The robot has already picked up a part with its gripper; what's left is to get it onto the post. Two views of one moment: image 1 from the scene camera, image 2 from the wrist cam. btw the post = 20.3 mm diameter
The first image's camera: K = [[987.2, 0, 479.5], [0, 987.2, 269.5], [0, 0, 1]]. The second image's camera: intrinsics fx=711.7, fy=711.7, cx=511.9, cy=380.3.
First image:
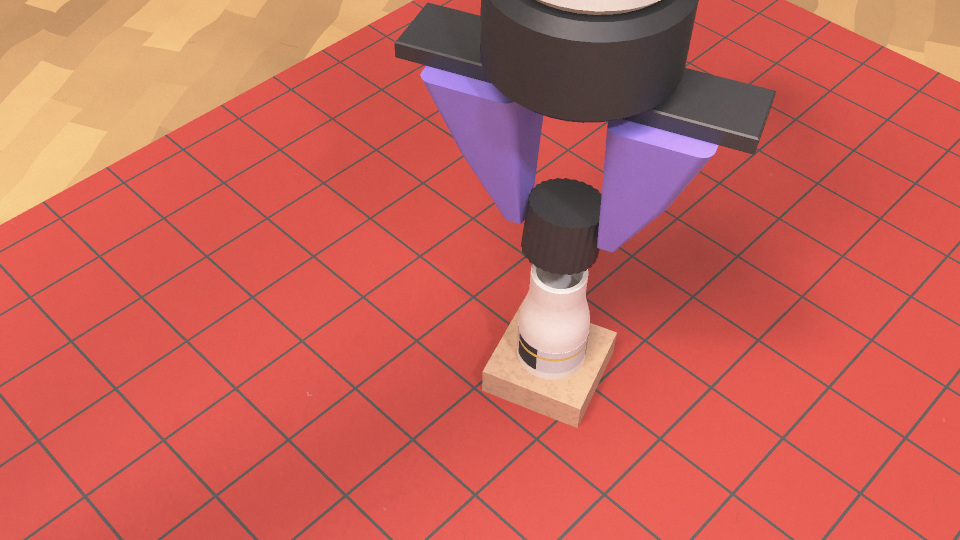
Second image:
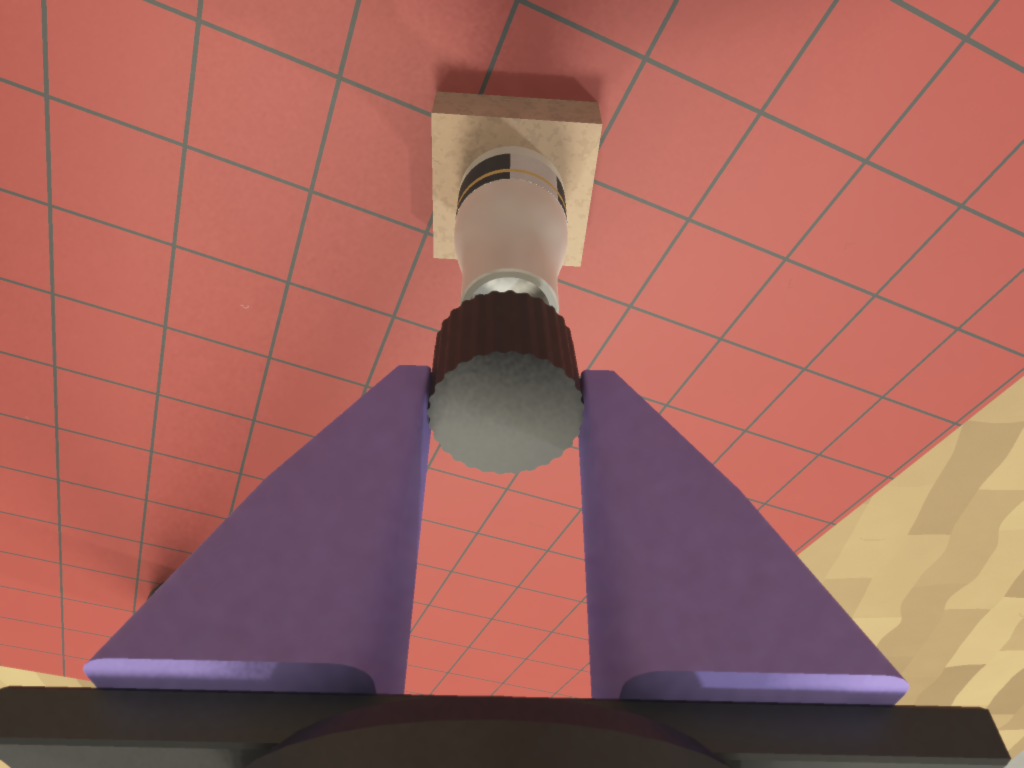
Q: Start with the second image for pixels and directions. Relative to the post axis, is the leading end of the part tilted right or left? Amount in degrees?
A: Left, 1.9°

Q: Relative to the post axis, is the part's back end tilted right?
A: Yes

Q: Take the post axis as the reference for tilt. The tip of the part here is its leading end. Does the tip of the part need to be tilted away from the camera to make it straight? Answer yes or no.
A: no

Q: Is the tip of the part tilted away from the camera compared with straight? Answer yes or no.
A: yes

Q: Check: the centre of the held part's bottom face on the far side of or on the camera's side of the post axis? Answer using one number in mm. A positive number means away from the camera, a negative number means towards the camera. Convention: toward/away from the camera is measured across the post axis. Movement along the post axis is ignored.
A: 0.6
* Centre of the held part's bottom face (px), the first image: [559, 248]
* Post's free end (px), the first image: [559, 271]
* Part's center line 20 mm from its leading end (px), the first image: [568, 202]
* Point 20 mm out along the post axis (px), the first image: [563, 231]
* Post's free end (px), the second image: [509, 310]
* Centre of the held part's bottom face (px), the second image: [504, 351]
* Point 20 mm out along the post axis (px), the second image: [507, 378]
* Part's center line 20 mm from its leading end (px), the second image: [506, 416]
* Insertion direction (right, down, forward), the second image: [0.01, -0.69, 0.73]
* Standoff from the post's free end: 11.8 mm
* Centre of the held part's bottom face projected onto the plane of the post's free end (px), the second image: [505, 313]
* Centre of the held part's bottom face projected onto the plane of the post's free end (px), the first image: [557, 271]

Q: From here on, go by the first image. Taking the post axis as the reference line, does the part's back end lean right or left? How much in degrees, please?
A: Right, 3.9°

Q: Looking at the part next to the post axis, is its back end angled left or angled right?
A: Right

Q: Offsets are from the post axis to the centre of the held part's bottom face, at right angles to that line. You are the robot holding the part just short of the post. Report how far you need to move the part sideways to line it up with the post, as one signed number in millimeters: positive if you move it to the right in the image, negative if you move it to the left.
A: +0.9 mm

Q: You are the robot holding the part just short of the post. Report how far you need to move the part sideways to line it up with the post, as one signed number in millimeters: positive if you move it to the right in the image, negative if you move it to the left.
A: +0.9 mm
